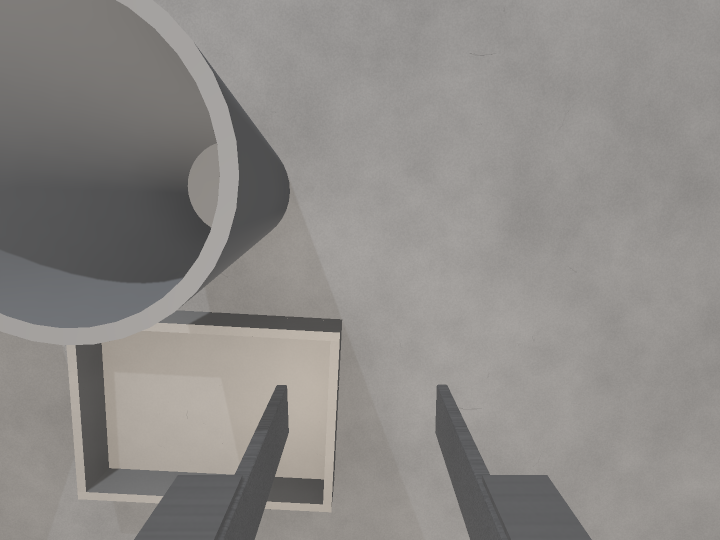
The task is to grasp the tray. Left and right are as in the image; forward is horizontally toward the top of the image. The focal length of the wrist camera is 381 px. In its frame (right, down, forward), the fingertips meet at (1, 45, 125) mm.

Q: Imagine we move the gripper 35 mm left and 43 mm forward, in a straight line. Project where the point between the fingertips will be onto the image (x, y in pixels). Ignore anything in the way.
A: (248, 279)

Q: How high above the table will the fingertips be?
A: 62 mm

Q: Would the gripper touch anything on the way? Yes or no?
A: Yes

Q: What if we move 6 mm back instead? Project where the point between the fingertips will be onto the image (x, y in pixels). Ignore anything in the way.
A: (361, 424)

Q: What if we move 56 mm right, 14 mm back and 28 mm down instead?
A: (498, 404)

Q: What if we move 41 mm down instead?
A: (361, 358)

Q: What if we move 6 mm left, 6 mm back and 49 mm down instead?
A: (348, 363)

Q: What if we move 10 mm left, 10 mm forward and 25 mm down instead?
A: (336, 351)

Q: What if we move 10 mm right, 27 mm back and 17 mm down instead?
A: (388, 450)
